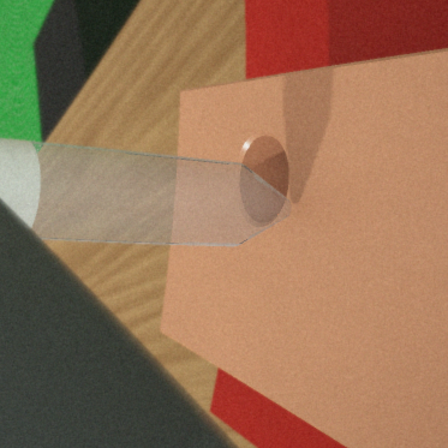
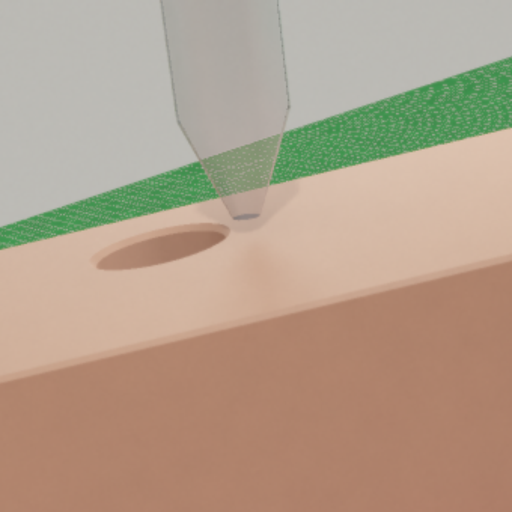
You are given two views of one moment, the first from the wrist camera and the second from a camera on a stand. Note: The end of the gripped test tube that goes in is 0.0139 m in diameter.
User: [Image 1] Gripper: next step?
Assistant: Swing the gripped test tube's tail end 5 deg farther from the camera, pivoting on its tip. Shift the gripped test tube 0.5 cm up in the image and 1.1 cm farther from the camera. Then push it straight in.
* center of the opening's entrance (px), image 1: [260, 178]
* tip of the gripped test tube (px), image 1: [284, 208]
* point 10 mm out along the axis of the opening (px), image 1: [219, 175]
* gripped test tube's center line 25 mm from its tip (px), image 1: [174, 200]
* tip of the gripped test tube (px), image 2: [246, 216]
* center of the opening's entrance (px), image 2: [159, 245]
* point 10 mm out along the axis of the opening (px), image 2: [141, 168]
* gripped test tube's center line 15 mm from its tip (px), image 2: [231, 92]
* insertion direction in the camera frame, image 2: [0.21, 0.89, 0.41]
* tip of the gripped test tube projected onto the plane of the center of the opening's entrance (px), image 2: [250, 233]
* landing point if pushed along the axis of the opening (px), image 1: [293, 208]

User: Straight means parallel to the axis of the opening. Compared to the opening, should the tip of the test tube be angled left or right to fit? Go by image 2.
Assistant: Right.
